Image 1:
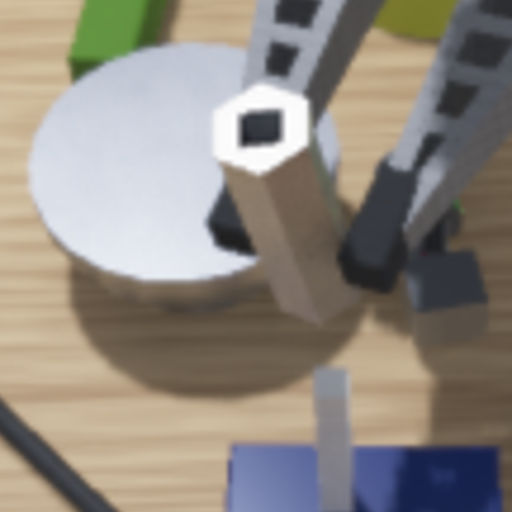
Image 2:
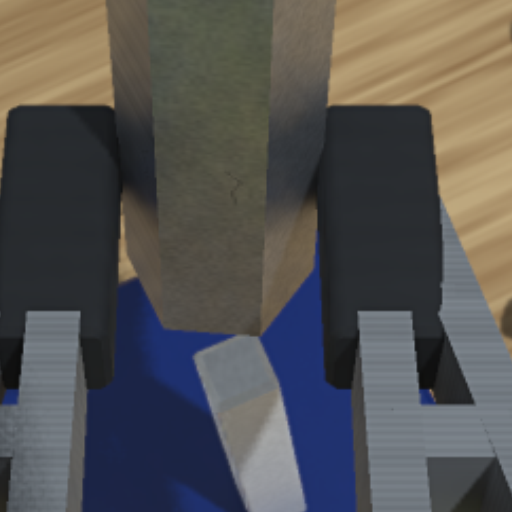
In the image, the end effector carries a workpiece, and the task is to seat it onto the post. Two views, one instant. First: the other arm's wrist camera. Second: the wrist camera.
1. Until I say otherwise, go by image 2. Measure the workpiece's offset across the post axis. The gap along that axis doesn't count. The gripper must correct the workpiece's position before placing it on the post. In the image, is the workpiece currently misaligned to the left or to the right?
To the right
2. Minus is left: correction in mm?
-1.0 mm
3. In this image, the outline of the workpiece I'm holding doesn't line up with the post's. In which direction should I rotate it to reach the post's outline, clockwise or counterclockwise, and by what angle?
Clockwise, 3.1°.
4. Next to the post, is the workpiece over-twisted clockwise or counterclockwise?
counterclockwise
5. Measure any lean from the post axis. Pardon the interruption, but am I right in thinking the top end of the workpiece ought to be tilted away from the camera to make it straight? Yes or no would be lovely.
No
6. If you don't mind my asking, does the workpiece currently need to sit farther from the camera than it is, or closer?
farther
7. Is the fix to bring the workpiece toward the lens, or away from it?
Away from the lens, 0.9 mm.
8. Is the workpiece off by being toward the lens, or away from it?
Toward the lens, 0.9 mm.
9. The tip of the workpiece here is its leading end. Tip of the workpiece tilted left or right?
Left
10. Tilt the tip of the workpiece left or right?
Right
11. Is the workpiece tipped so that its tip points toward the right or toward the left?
Its tip points toward the left.
